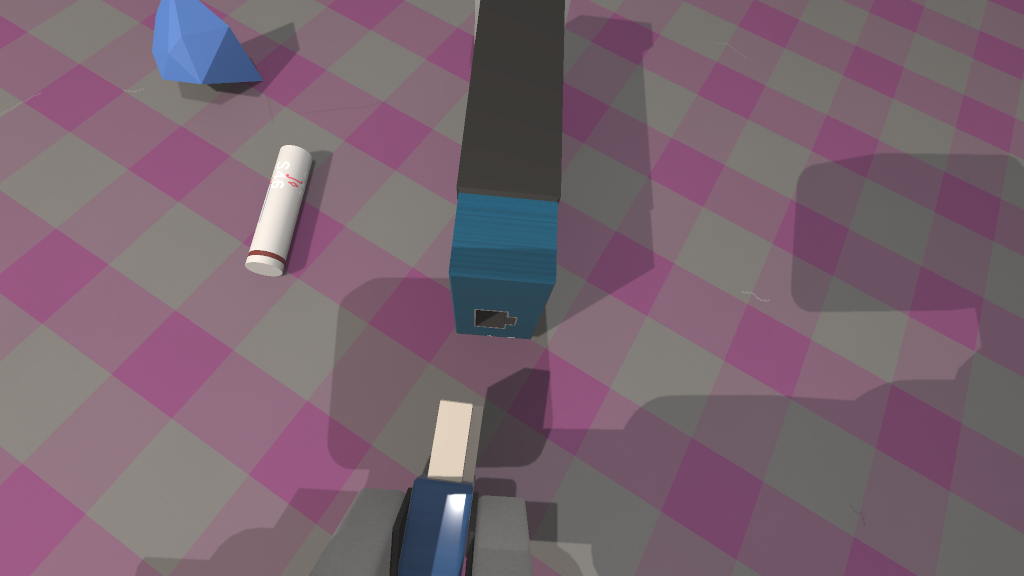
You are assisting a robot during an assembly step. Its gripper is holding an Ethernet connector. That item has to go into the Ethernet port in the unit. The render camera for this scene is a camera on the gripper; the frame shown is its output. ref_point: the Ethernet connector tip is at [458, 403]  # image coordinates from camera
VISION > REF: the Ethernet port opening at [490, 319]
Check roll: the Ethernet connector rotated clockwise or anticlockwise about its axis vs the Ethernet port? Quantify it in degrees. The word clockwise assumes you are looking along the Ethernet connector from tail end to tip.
Anticlockwise, 0.9°
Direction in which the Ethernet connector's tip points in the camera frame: [0.12, -0.94, 0.33]
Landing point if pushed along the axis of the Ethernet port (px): [467, 316]

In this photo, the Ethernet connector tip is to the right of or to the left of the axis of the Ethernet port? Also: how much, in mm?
Left, 5 mm

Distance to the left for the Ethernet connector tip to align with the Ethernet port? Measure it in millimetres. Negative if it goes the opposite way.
-5
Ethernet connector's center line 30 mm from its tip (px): [433, 562]

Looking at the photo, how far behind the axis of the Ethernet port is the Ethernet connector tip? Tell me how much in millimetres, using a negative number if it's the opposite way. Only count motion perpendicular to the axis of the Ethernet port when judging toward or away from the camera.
-1

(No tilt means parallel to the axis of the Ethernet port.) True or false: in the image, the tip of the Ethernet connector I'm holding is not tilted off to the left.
True

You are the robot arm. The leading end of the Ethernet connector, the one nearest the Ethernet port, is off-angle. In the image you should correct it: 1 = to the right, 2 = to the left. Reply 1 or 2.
2

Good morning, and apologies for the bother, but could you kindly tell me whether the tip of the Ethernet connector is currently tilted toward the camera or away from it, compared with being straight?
Toward

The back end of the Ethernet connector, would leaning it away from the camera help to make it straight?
No
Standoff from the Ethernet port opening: 20 mm
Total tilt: 4.9°
